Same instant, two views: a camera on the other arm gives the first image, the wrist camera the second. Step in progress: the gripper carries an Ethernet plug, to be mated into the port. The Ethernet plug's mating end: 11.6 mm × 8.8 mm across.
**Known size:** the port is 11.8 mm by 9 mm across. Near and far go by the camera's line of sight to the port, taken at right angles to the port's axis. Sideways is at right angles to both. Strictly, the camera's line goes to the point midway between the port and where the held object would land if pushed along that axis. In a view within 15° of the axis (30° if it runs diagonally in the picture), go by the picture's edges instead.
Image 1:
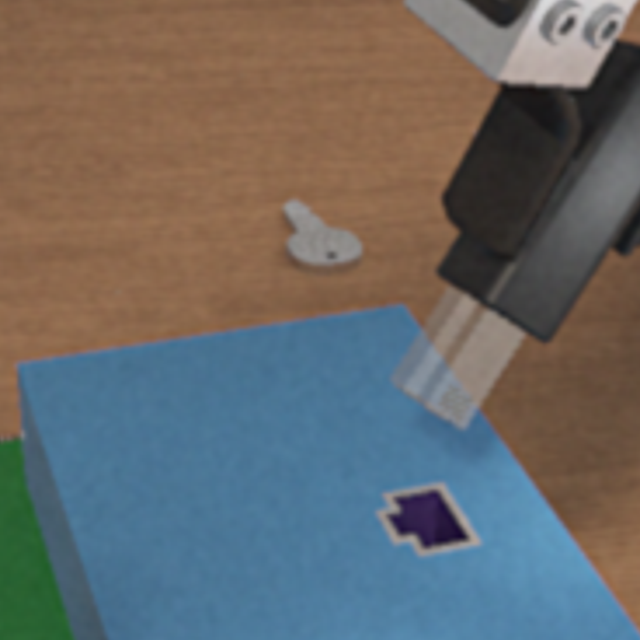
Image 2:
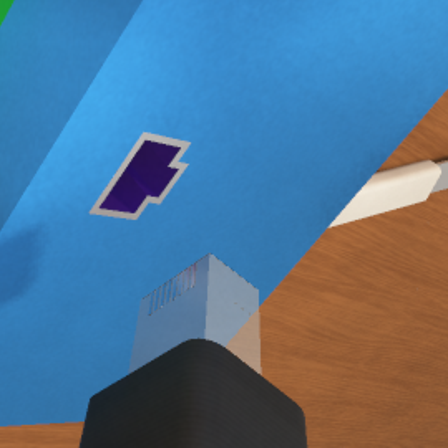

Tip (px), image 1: x=427, y=405
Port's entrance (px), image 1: x=431, y=518
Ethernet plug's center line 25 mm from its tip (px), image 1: x=530, y=244
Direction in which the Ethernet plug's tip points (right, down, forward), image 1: [-0.54, 0.84, 0.05]
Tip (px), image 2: x=197, y=293
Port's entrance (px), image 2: x=139, y=178
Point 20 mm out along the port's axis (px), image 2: x=243, y=300
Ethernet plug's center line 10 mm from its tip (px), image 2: x=191, y=364
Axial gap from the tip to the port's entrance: 16 mm
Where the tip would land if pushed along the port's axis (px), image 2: x=124, y=200
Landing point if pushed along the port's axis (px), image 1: x=420, y=501

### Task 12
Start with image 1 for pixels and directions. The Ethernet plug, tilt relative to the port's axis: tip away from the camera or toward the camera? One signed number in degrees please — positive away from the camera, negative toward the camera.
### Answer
-30

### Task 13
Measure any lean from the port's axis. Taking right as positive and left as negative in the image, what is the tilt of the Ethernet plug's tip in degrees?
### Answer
-29°

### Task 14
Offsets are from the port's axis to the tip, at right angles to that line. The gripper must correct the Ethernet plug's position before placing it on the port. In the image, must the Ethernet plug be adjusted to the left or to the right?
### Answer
To the right

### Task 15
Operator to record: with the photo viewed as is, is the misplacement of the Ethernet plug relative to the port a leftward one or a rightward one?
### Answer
Leftward

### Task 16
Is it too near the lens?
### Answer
No

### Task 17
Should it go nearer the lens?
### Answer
Yes

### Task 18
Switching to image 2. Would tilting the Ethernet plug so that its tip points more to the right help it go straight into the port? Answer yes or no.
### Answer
no

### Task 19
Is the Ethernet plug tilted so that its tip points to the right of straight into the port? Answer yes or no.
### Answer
yes

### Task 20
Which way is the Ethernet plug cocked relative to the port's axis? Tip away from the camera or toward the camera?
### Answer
Away
